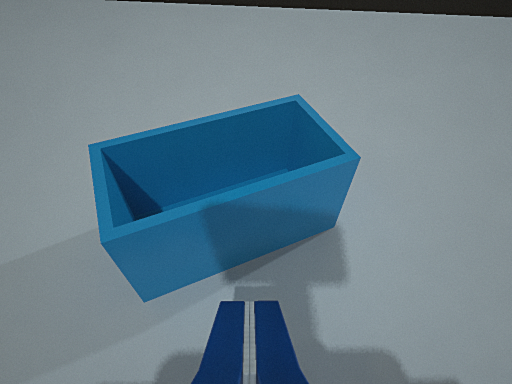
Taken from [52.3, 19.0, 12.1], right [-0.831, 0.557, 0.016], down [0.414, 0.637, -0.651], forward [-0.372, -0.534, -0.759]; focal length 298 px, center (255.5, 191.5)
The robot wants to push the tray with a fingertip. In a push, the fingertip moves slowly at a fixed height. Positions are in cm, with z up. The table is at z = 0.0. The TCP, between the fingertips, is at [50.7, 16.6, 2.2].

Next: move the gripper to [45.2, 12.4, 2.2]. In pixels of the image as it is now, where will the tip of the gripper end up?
[299, 176]

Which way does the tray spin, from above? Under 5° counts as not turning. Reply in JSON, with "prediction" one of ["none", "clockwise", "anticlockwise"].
{"prediction": "anticlockwise"}

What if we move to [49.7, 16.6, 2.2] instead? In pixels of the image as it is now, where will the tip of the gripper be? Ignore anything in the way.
[276, 309]

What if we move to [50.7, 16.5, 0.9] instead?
[248, 337]

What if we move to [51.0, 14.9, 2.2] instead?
[215, 290]

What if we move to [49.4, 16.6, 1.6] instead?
[281, 310]

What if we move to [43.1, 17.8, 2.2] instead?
[430, 240]

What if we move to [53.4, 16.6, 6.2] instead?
[123, 346]
